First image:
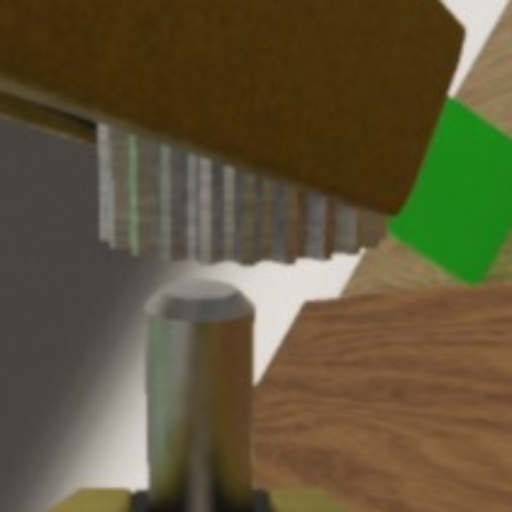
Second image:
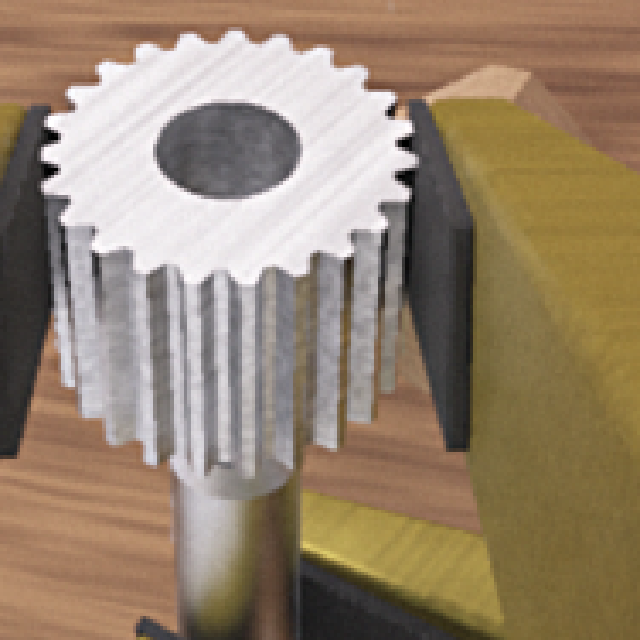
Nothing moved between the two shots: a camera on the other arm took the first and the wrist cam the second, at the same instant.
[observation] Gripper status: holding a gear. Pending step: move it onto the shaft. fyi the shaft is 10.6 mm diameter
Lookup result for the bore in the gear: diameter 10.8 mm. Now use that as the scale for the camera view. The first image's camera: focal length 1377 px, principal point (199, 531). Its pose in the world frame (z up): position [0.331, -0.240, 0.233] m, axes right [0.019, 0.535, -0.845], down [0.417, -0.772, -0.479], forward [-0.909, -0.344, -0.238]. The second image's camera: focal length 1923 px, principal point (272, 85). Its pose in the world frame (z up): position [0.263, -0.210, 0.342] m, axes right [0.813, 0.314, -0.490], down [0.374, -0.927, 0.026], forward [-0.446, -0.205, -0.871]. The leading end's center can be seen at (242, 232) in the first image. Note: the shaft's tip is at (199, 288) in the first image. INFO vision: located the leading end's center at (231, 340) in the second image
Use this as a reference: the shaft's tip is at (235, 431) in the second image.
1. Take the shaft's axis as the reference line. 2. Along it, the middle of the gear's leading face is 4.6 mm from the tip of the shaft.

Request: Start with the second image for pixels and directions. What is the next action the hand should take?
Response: Shift the gear 5 mm toward the viewer. Then guide it straight on.
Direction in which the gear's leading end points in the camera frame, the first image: [0.00, 0.91, 0.42]
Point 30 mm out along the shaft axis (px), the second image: (231, 141)
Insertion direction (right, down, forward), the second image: [0.00, 0.77, 0.64]
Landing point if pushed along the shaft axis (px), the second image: (231, 379)
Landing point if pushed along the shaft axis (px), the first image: (242, 279)
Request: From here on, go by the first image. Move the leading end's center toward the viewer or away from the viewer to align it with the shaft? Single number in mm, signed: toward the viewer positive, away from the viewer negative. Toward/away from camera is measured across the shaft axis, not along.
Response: +4
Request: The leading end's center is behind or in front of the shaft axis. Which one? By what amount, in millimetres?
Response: 4 mm behind
